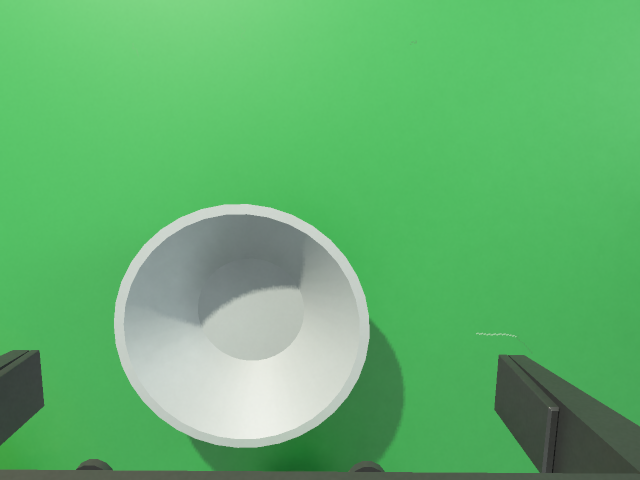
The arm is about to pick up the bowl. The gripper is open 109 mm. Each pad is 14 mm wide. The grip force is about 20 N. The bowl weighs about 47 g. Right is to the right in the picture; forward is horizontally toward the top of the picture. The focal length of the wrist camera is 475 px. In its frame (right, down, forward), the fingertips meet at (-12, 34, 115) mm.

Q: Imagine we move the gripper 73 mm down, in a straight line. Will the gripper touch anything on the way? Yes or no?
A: Yes

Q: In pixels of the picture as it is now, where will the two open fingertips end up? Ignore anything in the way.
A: (148, 293) and (426, 296)

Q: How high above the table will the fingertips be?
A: 11 mm

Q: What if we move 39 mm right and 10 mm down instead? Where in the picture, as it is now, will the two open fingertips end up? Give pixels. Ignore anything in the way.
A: (215, 359) and (629, 363)

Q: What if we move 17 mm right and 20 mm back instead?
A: (119, 453) and (558, 456)

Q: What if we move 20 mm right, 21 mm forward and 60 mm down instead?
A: (188, 246) and (491, 250)
